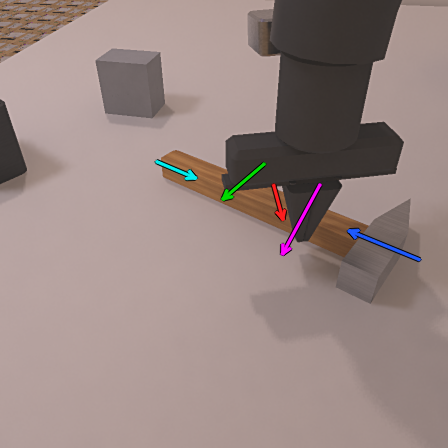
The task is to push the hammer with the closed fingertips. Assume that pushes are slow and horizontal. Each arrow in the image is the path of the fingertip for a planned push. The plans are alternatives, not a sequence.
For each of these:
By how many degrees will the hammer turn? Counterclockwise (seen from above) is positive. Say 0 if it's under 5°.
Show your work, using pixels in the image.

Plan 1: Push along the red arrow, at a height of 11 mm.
Center of mass: (361, 243)
Path: (273, 185) to (282, 219)
Looking along the push, its line passes 58 mm right of the center of mass.
Pushing on the right turns it counterclockwise.
Answer: 22

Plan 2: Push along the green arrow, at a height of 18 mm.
Center of mass: (361, 243)
Path: (264, 164) to (223, 198)
Looking along the push, its line passes 126 mm right of the center of mass.
Pushing on the right turns it counterclockwise.
Answer: 19

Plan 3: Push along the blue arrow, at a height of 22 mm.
Center of mass: (361, 243)
Path: (419, 259) to (349, 231)
Looking along the push, its line passes 1 mm left of the center of mass.
That leaves almost no lever to turn it.
Answer: 0
